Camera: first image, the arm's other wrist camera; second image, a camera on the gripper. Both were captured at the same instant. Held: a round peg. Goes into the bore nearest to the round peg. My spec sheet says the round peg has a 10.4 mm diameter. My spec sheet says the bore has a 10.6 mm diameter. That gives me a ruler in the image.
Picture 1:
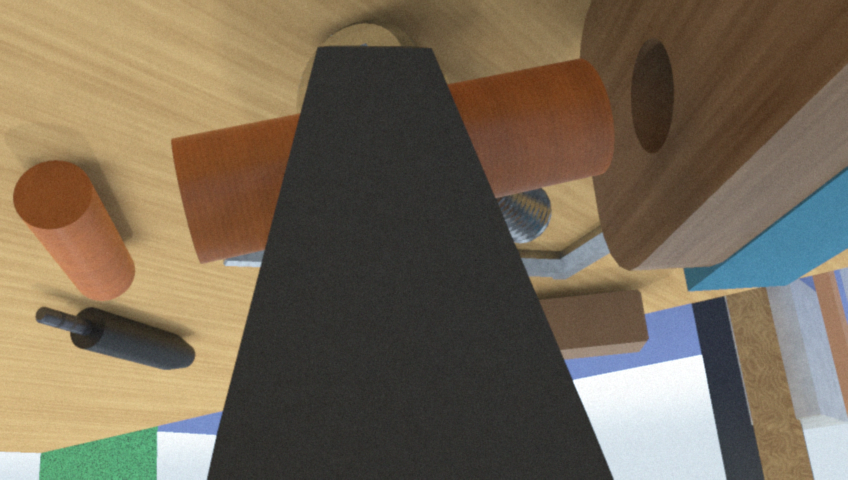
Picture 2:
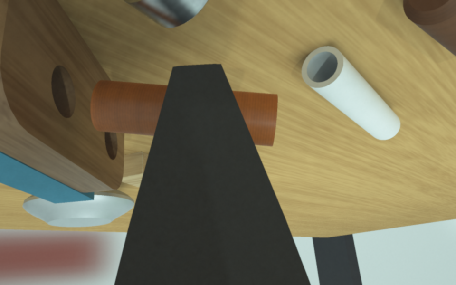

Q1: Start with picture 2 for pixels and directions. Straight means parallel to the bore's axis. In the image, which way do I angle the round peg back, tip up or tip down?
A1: Tip down
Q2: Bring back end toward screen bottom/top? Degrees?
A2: Toward screen top, 10°
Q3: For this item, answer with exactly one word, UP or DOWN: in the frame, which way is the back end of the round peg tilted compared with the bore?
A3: DOWN
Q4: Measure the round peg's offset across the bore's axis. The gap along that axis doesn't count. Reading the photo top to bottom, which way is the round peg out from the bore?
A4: Toward the bottom
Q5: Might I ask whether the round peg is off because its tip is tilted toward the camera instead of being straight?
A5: No
